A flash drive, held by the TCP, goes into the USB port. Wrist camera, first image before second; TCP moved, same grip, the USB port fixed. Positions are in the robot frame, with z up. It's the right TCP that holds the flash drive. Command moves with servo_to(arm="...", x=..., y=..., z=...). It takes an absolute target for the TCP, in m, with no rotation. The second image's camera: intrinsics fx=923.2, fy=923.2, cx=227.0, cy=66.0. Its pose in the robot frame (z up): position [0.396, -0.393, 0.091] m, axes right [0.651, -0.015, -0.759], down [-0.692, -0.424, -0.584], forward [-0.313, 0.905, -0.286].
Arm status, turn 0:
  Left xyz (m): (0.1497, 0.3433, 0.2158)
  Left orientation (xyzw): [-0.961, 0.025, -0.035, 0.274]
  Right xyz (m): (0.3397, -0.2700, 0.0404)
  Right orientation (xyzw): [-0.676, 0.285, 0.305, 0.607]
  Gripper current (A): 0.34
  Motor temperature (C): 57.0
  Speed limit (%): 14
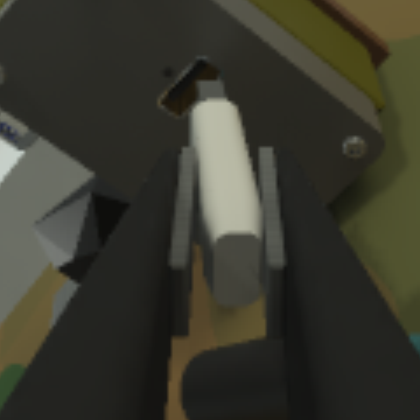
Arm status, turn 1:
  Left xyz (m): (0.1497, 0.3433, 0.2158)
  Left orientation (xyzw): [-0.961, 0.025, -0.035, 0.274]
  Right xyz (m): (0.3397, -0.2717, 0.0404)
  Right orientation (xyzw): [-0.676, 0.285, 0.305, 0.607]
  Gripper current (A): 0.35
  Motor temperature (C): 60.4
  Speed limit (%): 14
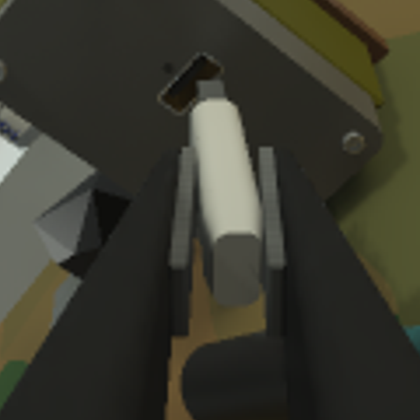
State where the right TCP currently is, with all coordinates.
(0.3397, -0.2717, 0.0404)
